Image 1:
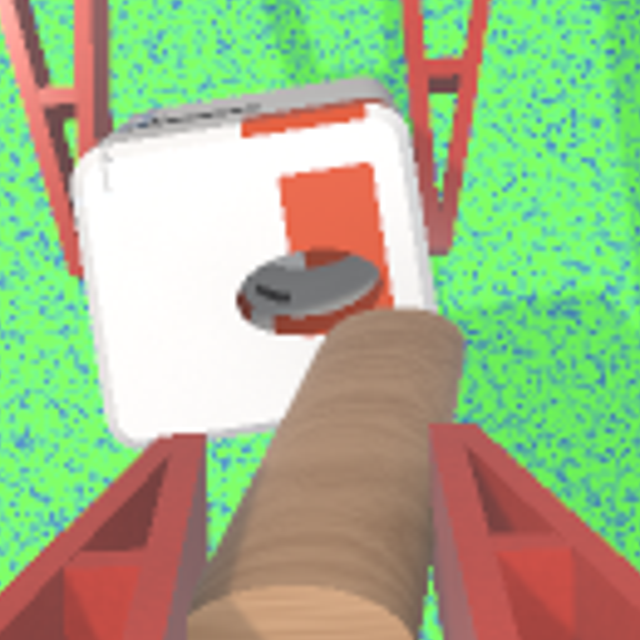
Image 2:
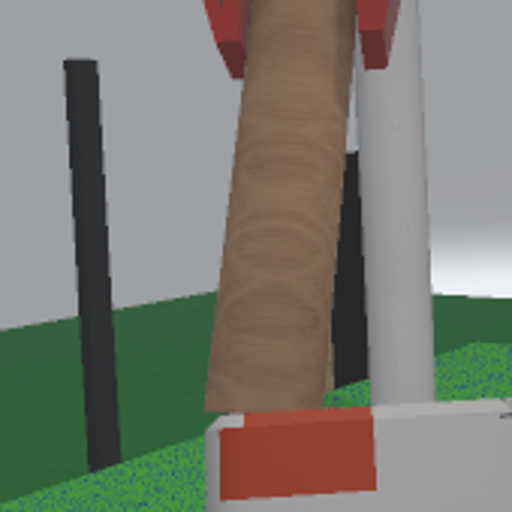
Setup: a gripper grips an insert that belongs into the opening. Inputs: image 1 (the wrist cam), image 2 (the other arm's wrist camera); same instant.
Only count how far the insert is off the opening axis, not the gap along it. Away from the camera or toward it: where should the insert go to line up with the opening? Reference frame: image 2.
Toward it
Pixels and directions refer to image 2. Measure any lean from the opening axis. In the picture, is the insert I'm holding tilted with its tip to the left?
Yes
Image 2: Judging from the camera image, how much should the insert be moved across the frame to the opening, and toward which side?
9.2 mm toward the right
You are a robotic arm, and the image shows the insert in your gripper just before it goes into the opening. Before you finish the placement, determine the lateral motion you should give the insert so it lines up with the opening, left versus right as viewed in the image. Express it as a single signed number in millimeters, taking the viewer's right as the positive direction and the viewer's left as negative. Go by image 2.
+9.2 mm
